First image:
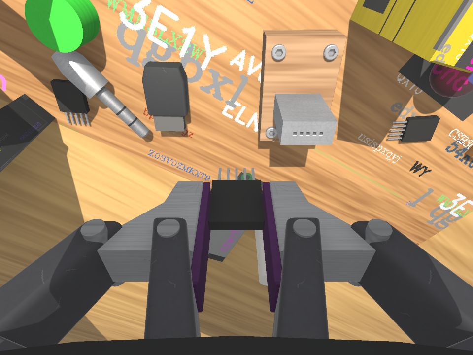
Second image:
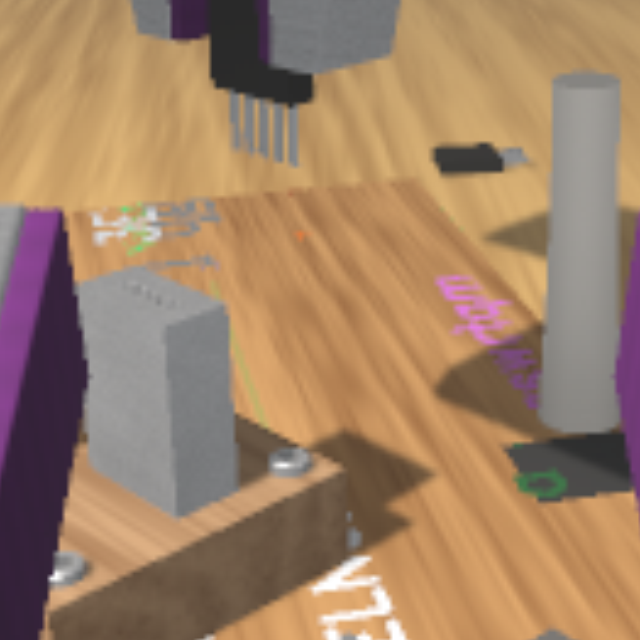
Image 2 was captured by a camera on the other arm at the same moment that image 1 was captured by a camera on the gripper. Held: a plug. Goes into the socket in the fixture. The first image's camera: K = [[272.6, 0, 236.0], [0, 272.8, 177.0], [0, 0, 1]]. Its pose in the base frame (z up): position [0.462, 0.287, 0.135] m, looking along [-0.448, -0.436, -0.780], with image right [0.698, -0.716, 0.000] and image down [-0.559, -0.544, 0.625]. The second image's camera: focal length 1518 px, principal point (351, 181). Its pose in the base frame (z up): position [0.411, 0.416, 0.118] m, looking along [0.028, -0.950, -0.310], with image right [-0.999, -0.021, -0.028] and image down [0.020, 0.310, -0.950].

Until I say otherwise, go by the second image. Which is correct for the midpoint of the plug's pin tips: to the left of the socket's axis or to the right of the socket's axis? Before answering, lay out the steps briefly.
Tip at (265, 157), socket at (149, 294)
Gap along the axis ≈ 24.9 mm
Pushed straight in, it lands at (274, 359)
Its miss has a component of 121.1 px to the right
Scale that way ≈ 8.02 px/mm
Offset = 121.1 / 8.02 = 15.1 mm
Answer: Right
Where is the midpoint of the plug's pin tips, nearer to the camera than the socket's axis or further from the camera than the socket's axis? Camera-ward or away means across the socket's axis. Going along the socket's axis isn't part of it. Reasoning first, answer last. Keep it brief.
The second image: tip at (265, 157), socket at (149, 294)
The first image: tip at (236, 168), socket at (308, 133)
Let g be the gap along the axis, d the offset away from the second image's camera, and s the offset to the right in the second image
s ≈ 15.1 mm
In the second image it looks 14.2 mm out along the axis: 0.93 g + 0.37 d - 0.01 s = 14.2
In the first image it looks 1.3 mm out along the axis: 0.54 g + 0.76 d + 0.37 s = 1.3
Solving: g = 24.6 mm, d = -23.1 mm
Answer: Nearer
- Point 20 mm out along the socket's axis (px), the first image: (320, 164)
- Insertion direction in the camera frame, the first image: [0.00, -0.63, 0.78]
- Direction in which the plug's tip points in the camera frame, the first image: [0.00, -0.63, 0.78]
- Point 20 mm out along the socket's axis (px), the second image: (138, 148)
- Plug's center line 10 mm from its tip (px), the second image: (261, 71)
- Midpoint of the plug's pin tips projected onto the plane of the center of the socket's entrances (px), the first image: (236, 129)
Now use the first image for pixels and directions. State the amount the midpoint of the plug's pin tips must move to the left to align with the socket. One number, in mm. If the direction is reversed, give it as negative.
-26.3
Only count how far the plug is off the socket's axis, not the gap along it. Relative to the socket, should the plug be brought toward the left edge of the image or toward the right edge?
It should be brought toward the right edge.
